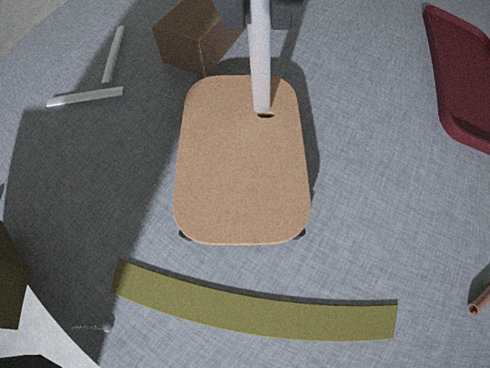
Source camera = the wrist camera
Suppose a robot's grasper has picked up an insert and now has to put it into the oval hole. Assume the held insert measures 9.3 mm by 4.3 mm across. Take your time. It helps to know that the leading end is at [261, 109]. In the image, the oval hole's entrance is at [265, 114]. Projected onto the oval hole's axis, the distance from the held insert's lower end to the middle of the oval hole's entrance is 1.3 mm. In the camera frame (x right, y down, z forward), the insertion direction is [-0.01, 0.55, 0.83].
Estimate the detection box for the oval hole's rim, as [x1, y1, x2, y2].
[257, 111, 274, 118]
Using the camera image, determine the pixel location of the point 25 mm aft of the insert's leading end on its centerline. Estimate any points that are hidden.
[260, 79]
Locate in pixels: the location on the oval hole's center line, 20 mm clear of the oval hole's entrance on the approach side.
[268, 92]
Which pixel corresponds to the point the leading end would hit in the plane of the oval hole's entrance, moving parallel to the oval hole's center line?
[261, 111]
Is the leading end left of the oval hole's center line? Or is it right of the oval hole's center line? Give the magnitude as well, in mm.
2.5 mm left
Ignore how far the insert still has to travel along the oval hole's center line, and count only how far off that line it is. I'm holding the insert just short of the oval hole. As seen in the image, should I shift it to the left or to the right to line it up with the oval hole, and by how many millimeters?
To the right, 2.5 mm
